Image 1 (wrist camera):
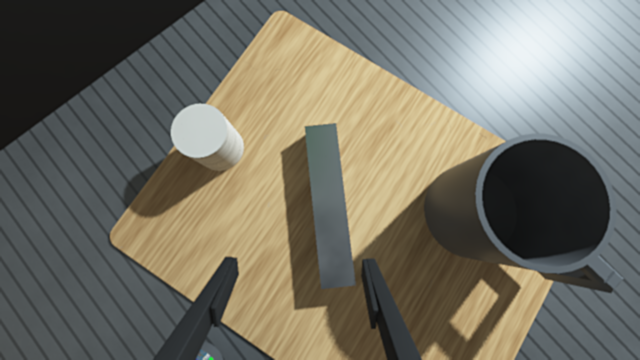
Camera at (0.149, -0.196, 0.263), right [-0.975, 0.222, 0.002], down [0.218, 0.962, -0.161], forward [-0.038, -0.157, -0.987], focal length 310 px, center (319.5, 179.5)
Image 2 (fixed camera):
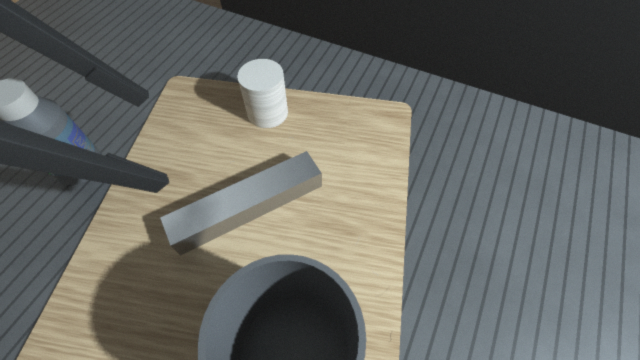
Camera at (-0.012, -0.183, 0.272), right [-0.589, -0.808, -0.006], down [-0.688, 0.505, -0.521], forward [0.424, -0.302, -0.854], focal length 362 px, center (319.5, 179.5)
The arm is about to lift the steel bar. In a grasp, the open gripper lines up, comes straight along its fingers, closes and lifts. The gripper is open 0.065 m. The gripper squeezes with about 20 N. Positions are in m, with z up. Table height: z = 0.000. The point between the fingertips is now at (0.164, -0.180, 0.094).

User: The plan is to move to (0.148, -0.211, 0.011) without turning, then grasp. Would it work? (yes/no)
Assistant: yes
